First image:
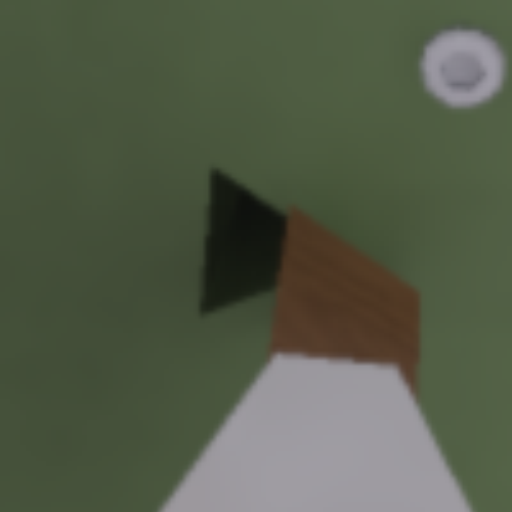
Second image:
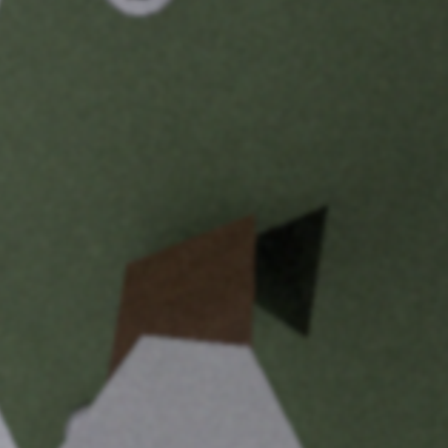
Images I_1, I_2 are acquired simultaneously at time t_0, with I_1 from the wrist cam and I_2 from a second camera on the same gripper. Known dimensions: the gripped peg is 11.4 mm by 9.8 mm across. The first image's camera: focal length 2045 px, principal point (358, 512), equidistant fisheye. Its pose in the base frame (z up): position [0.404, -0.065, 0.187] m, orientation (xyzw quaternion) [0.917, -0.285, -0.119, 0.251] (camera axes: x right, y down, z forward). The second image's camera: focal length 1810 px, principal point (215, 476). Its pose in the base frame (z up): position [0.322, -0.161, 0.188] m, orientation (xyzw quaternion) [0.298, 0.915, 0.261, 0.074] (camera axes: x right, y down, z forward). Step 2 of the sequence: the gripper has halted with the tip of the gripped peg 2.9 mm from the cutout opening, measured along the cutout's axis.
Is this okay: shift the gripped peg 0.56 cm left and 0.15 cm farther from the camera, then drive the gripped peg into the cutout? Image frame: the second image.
Not yet. That move goes the wrong way. Swing the gripped peg's back end 3 deg right, pivoting on its tip. Shift the gripped peg 0.56 cm right and 0.15 cm farther from the camera. Then guide it straight in.
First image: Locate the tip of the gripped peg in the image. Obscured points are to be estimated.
(328, 281)
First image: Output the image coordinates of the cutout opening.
(253, 248)
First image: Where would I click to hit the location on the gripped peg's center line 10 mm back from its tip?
(322, 344)
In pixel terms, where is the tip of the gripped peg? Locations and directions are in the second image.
(206, 272)
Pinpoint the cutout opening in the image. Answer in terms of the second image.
(275, 269)
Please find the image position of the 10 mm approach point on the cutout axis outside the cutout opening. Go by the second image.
(281, 323)
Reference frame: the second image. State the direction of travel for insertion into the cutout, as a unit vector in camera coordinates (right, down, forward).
[-0.02, -0.52, 0.85]
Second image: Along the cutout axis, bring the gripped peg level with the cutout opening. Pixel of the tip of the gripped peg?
(206, 257)
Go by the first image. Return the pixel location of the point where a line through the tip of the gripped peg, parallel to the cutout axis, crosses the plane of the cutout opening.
(331, 264)
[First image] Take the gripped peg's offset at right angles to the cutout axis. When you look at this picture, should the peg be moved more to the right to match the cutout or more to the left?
left
